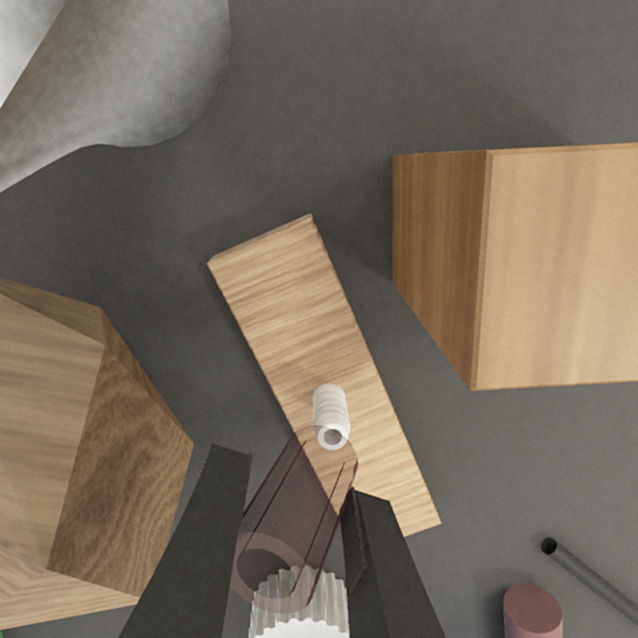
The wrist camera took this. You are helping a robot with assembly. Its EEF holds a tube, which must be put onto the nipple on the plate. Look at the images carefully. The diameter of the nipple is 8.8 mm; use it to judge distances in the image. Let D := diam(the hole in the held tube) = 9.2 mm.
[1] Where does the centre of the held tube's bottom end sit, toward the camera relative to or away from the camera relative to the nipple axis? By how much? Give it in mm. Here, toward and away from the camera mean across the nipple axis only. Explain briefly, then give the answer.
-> Leading end at (322, 457), nipple at (332, 436)
Gap along the axis ≈ 12.7 mm
Pushed straight on, it lands at (319, 422)
Its miss has a component of 15.7 px toward the camera
Scale that way ≈ 3.84 px/mm
Offset = 15.7 / 3.84 = 4.1 mm
Answer: 4.1 mm toward

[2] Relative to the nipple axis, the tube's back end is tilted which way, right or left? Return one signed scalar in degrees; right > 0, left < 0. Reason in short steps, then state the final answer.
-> Leading end at (322, 457)
20 mm back along its center line: (285, 532)
If it were straight, that would be at (327, 535)
The difference has a component of 41.4 px left
At about 6.34 px/mm, that's 41.4 / 6.34 = 6.5 mm
Its back end leans asin(6.5 / 20) = 19° that way, so its leading end points right
Answer: -19

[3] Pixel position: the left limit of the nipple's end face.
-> (317, 438)

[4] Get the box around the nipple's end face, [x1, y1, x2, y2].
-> [317, 423, 347, 449]

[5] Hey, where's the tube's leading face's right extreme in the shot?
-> (358, 461)

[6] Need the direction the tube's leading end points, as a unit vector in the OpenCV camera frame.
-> [0.29, -0.33, 0.90]
